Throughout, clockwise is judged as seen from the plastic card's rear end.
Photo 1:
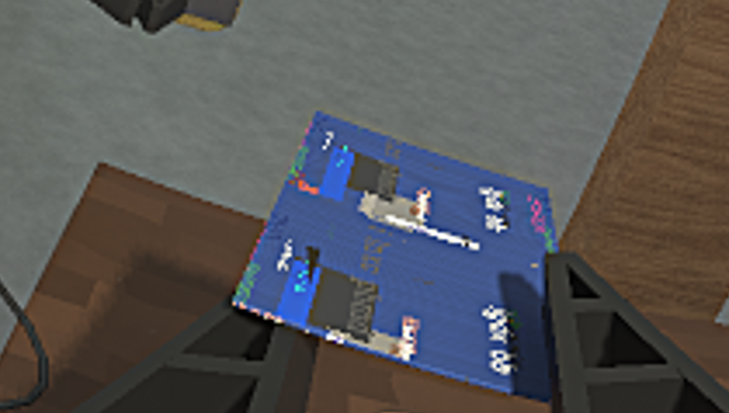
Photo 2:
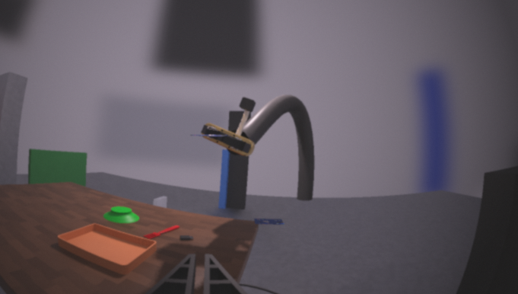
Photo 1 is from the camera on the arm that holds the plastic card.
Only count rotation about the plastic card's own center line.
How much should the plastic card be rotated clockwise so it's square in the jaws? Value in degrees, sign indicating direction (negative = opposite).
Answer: -20
